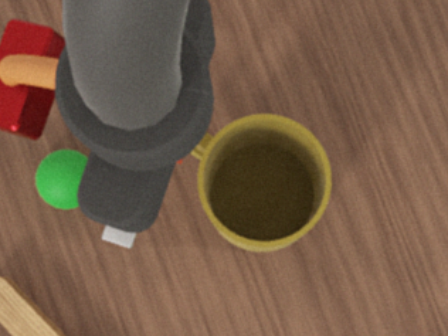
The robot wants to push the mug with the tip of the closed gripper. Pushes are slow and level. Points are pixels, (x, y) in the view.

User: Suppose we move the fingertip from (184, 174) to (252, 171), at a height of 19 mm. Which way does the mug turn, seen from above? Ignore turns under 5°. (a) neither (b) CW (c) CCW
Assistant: b
